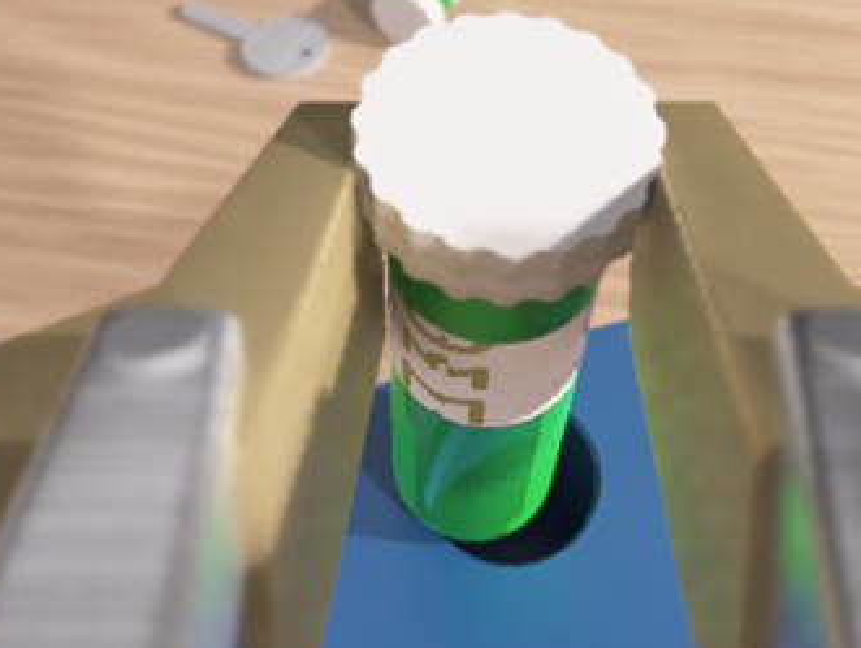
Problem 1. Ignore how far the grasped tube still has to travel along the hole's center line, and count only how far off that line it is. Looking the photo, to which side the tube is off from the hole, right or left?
Left

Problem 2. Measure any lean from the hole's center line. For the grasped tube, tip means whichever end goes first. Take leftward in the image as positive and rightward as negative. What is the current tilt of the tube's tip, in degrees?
4.4°

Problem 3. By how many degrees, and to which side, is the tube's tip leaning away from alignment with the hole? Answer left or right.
4.4 degrees, left

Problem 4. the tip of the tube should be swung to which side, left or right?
right

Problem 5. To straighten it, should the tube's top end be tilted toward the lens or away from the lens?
Away from the lens, 4.8 degrees.
